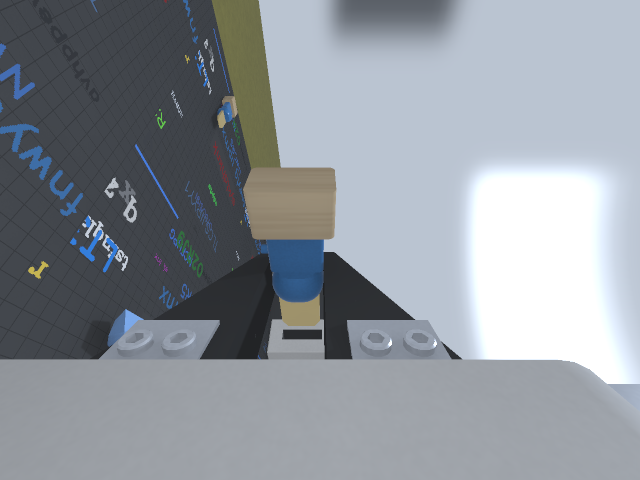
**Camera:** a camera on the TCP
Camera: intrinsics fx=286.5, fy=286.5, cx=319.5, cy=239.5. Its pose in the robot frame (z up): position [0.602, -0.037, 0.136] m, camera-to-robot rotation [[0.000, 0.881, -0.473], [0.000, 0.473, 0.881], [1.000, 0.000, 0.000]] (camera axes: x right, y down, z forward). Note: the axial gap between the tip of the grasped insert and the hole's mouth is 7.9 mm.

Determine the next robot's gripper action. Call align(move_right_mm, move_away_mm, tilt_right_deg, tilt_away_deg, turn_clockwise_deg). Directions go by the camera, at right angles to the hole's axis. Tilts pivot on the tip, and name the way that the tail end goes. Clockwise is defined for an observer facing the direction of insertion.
align(0.0, 0.0, 0, 0, 0)

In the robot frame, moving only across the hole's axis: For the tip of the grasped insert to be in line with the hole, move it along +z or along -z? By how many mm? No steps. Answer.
0.0 mm

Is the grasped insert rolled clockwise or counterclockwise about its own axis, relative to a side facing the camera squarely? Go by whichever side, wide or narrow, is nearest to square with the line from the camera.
clockwise

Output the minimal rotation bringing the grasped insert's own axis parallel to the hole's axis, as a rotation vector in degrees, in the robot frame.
[0, 0, 0]

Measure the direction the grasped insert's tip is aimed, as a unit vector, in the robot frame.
[0.37, 0.93, 0.00]

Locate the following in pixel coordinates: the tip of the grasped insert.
(301, 324)

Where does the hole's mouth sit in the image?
(302, 334)

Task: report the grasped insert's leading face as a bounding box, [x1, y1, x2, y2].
[288, 322, 314, 325]

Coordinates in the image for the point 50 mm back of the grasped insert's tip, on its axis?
(295, 230)

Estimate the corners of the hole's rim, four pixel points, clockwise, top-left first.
(283, 329), (322, 329), (322, 339), (282, 339)

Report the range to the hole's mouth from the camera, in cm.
13.3 cm

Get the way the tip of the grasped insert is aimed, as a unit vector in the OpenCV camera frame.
[0.00, 0.77, 0.64]

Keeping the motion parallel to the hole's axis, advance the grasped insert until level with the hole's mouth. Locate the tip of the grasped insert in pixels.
(302, 334)

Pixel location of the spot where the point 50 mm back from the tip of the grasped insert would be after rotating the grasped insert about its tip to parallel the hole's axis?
(295, 230)
